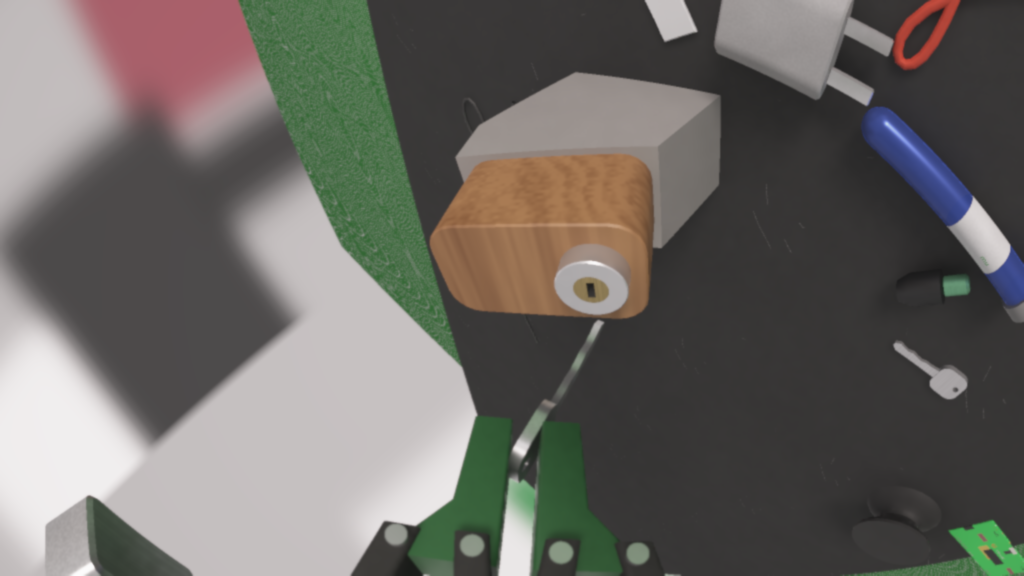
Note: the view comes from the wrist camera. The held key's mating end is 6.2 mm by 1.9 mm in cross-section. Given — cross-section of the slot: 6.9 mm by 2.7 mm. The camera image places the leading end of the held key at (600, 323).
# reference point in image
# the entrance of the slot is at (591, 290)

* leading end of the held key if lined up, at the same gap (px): (582, 328)
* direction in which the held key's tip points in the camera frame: [0.50, -0.67, 0.55]
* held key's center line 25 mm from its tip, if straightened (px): (586, 395)
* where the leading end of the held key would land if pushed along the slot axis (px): (607, 284)
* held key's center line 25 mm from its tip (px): (563, 389)
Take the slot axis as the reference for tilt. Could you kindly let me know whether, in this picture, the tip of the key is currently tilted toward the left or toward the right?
The tip is tilted toward the right.
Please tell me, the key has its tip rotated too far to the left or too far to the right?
Too far to the right.
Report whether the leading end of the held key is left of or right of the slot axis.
right
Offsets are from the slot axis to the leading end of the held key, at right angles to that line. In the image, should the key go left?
Yes
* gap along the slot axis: 16.1 mm
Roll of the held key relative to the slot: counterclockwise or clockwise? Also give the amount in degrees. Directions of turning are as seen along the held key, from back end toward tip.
13° clockwise
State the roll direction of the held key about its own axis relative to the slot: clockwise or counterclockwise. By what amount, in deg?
13° clockwise
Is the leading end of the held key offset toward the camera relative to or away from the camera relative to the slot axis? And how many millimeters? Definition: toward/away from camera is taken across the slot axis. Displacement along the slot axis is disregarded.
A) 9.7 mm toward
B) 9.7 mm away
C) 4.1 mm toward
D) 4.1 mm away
C
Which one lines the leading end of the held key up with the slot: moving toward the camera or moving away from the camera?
away
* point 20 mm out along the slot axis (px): (580, 338)
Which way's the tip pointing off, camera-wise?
Toward the camera.
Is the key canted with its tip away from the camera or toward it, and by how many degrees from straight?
Tip toward the camera, 2°
